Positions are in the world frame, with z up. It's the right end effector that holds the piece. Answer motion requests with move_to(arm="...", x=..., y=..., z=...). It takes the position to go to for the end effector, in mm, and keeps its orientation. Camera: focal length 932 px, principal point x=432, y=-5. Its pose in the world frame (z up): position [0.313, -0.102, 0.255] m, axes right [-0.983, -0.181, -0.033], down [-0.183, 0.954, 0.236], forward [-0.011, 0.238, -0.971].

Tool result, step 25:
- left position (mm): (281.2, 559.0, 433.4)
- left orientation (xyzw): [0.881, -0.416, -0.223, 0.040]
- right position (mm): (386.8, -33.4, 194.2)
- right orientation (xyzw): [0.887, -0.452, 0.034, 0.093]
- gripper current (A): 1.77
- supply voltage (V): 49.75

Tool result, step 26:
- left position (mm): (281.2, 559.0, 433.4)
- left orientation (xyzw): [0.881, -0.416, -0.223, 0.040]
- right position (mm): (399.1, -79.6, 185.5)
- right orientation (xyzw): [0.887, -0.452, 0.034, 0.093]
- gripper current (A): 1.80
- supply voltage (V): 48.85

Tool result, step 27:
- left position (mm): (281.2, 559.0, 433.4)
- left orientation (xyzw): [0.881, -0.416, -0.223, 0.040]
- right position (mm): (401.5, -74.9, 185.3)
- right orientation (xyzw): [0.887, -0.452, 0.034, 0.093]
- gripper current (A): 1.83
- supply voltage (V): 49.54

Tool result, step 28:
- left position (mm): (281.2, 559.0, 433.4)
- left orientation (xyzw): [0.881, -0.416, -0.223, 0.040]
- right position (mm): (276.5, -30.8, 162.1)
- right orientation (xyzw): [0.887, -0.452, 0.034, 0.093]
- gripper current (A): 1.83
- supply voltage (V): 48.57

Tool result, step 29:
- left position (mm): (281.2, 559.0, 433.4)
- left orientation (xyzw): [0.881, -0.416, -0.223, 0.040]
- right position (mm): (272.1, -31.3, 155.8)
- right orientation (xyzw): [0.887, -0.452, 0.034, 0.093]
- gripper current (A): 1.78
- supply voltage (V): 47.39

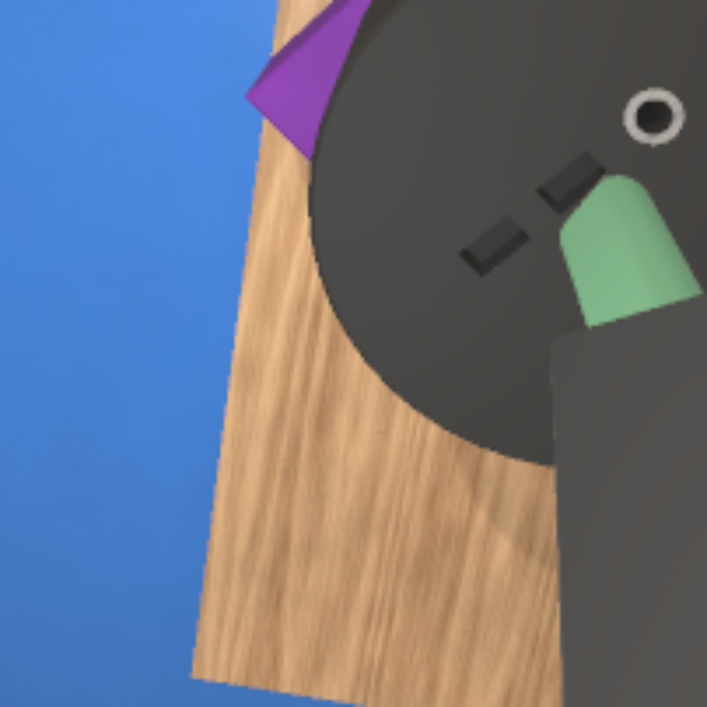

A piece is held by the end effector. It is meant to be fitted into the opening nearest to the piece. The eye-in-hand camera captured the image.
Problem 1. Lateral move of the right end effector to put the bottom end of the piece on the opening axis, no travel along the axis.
move_to(arm="right", x=274.7, y=-29.1, z=155.8)
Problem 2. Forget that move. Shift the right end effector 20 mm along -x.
move_to(arm="right", x=252.1, y=-31.3, z=155.8)
